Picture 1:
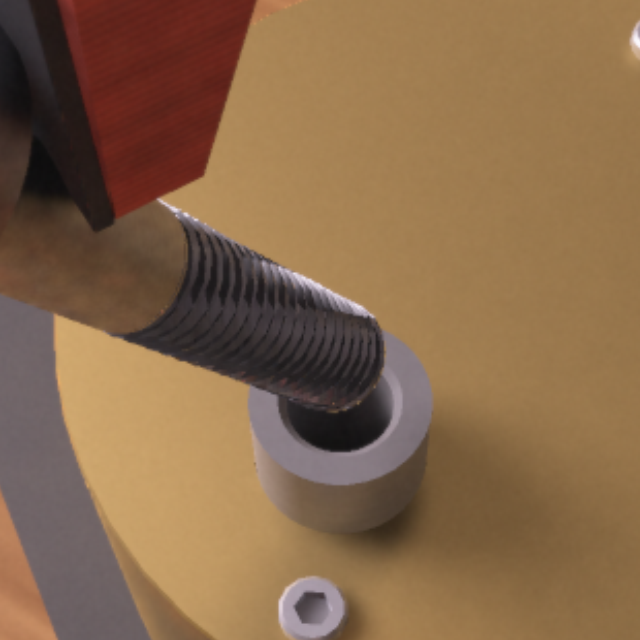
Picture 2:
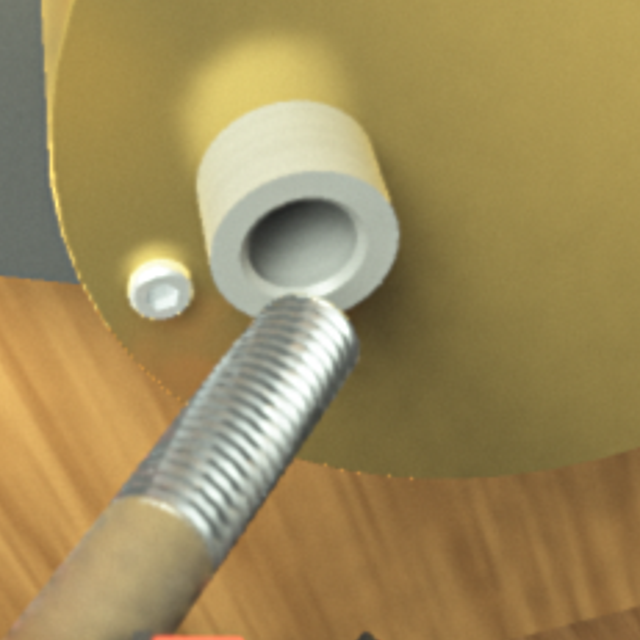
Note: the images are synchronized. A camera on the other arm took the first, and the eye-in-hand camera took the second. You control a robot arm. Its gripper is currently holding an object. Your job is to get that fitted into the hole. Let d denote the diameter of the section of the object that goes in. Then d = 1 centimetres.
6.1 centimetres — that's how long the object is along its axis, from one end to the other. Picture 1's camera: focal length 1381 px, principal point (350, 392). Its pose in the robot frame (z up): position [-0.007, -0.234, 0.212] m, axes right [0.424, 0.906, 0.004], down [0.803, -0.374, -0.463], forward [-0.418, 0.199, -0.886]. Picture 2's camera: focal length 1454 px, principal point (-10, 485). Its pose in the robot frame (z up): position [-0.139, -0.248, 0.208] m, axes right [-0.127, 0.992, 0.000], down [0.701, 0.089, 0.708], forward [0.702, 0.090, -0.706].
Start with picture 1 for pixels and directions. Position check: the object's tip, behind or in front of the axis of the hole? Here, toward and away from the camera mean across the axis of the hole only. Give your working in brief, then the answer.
Picture 1: tip at (337, 358), hole at (340, 400)
Picture 2: tip at (308, 338), hole at (303, 250)
Let g be the gap along the axis, d the offset away from picture 1's camera, and s the offset to the right in picture 1
s ≈ -0.2 mm
In picture 1 it looks 3.7 mm out along the axis: 0.46 g + 0.89 d = 3.7
In picture 2 it looks 7.8 mm out along the axis: 0.61 g - 0.49 d + 0.62 s = 7.8
Solving: g = 11.5 mm, d = -1.8 mm
=> in front
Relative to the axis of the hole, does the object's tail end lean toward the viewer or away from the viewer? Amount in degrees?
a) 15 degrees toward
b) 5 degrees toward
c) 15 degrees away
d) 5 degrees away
a
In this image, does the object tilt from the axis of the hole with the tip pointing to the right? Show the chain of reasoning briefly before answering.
Tip at (337, 358)
30 mm back along its center line: (137, 268)
If it were straight, that would be at (335, 145)
The difference has a component of 200.1 px to the left
At about 14.61 px/mm, that's 200.1 / 14.61 = 13.7 mm
Its tail end leans asin(13.7 / 30) = 27° that way, so its tip points to the right
=> yes
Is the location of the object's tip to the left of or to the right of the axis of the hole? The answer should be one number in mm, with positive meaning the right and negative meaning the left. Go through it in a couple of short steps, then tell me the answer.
Tip at (337, 358), hole at (340, 400)
Gap along the axis ≈ 11.5 mm
Pushed straight in, it lands at (338, 416)
Its miss has a component of 2.2 px to the left
Scale that way ≈ 10.5 px/mm
Offset = 2.2 / 10.5 = 0.2 mm
=> -0.2
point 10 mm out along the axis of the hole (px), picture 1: (340, 348)
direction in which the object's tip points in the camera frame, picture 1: [0.45, 0.18, 0.87]
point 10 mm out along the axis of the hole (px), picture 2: (320, 315)
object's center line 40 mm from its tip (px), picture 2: (100, 622)
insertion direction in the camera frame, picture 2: [0.00, -0.71, 0.71]
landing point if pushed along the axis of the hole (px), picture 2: (289, 262)
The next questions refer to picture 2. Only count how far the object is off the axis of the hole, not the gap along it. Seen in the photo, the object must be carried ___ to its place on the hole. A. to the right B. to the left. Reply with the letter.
A
